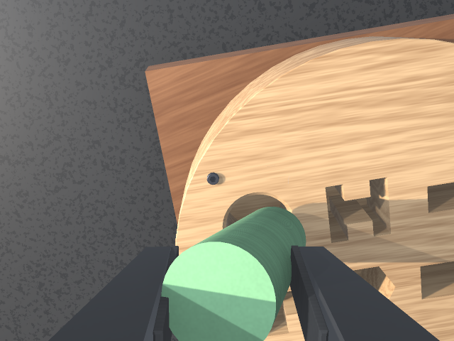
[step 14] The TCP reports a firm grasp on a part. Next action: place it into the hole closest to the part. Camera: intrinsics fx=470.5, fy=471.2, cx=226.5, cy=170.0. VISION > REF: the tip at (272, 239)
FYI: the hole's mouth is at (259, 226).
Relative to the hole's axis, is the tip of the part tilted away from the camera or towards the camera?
away

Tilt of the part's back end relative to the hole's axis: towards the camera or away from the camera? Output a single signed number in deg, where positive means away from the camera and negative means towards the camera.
-19

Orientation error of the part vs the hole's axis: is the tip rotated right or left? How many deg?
11 deg right

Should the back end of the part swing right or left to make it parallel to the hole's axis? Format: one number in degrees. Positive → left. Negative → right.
-11

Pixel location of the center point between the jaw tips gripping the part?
(234, 264)

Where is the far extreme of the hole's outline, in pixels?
(265, 255)

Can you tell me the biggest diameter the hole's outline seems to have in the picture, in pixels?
65

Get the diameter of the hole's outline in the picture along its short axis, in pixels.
60

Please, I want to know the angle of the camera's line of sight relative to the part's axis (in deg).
12

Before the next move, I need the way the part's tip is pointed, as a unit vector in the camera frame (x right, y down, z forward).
[0.24, -0.02, 0.97]

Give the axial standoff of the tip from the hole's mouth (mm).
12.6

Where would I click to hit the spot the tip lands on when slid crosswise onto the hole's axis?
(261, 240)

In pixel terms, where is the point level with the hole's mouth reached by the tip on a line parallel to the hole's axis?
(269, 225)
